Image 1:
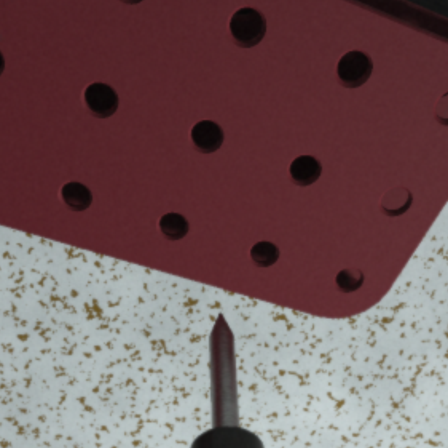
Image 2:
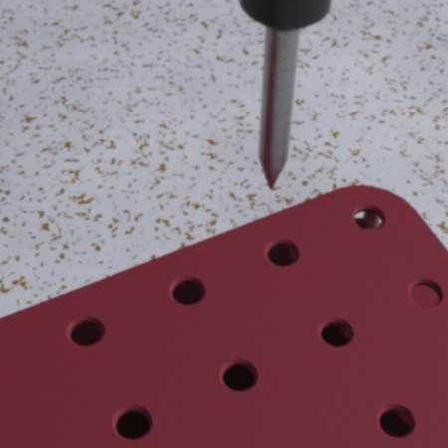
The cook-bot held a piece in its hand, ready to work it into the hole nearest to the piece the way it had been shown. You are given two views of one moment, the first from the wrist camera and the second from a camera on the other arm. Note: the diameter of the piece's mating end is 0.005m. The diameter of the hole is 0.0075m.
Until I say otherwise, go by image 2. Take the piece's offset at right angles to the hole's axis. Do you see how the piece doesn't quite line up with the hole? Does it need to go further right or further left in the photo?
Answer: It needs to go further left.
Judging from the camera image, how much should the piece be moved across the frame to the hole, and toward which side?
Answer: 2.0 mm toward the left
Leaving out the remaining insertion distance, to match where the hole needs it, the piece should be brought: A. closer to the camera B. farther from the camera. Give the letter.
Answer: A
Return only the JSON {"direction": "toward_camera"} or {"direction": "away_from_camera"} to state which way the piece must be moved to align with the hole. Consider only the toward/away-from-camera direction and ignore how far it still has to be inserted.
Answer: {"direction": "toward_camera"}
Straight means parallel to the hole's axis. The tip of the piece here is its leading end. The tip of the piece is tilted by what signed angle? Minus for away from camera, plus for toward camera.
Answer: +2°
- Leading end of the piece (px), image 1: (220, 314)
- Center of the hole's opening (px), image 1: (205, 136)
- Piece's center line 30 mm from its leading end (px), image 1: (225, 420)
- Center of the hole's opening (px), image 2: (238, 375)
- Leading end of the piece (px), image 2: (270, 187)
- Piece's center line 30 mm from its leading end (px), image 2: (281, 45)
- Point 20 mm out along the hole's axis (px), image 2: (243, 330)
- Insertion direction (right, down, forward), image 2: [-0.09, 0.54, 0.84]
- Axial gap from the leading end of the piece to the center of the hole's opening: 65.6 mm
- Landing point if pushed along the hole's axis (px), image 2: (247, 373)
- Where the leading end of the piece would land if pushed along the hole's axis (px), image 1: (213, 140)
